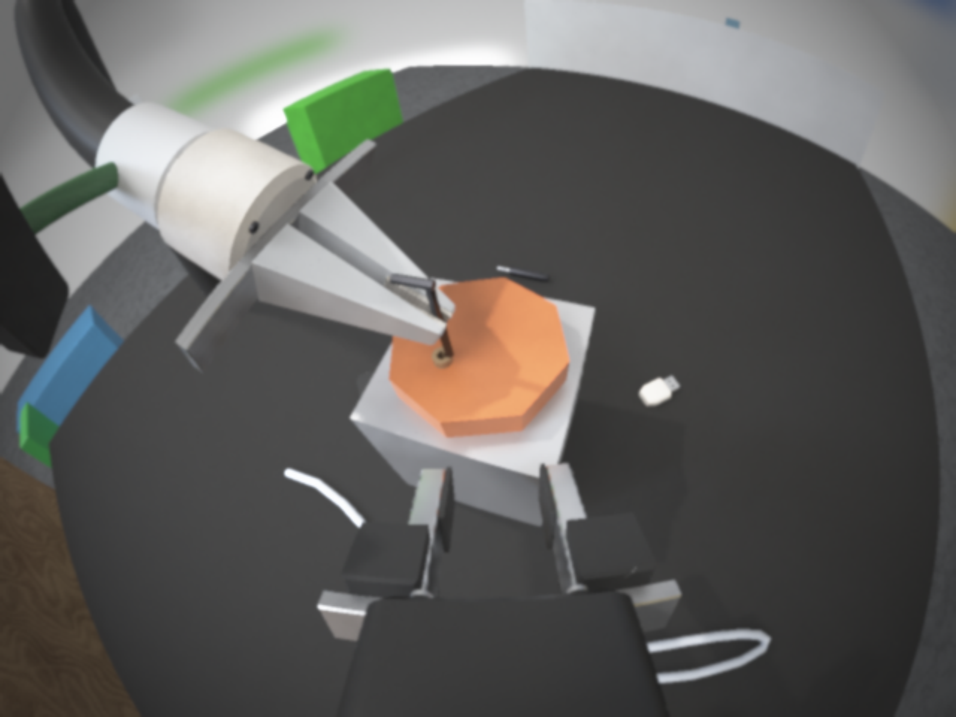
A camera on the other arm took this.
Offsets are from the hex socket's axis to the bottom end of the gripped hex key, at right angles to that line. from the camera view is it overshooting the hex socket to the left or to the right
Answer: to the right
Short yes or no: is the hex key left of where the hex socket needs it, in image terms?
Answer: No
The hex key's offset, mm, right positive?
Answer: 3.6 mm
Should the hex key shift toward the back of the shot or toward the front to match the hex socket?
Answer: Toward the back
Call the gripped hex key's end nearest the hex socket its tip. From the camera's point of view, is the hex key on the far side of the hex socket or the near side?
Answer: The near side
